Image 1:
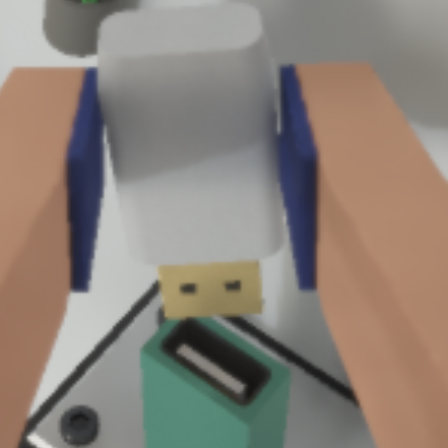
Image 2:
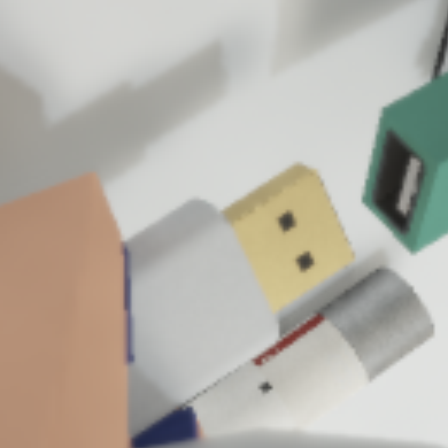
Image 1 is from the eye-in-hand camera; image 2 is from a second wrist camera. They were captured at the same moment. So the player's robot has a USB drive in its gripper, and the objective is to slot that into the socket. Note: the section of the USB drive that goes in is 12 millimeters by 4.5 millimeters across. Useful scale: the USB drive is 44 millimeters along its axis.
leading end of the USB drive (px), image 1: (214, 302)
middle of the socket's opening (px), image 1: (215, 360)
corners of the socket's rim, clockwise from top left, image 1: (187, 318), (268, 373), (244, 403), (162, 346)
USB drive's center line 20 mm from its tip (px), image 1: (199, 190)
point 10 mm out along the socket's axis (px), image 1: (216, 314)
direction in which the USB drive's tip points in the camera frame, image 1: [0.11, 0.79, 0.61]
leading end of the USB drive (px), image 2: (327, 210)
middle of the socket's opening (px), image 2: (397, 184)
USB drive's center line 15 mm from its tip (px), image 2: (217, 281)
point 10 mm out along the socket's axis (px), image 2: (325, 225)
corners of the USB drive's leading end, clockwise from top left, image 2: (297, 160), (317, 168), (357, 259), (336, 250)
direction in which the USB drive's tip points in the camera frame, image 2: [0.83, -0.52, 0.20]
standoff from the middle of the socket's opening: 7.4 mm
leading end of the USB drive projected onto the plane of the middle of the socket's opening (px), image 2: (379, 180)
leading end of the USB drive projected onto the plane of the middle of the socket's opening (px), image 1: (213, 335)
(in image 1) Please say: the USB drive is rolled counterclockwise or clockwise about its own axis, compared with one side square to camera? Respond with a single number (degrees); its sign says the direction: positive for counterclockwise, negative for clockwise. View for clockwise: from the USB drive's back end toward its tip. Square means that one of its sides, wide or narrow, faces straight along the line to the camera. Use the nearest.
-5
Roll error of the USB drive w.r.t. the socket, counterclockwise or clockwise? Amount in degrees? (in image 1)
38 degrees counterclockwise
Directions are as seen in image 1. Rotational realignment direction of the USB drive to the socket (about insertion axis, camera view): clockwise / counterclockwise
clockwise
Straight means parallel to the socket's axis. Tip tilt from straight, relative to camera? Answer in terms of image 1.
4° toward the camera.
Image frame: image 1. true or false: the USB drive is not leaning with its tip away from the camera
true
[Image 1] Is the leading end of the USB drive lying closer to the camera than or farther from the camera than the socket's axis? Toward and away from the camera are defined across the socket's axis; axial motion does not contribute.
farther
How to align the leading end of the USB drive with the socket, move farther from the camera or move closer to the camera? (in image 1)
closer
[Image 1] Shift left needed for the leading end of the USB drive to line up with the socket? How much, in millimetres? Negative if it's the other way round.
-0.3
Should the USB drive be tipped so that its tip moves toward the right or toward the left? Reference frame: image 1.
Its tip should move toward the left.
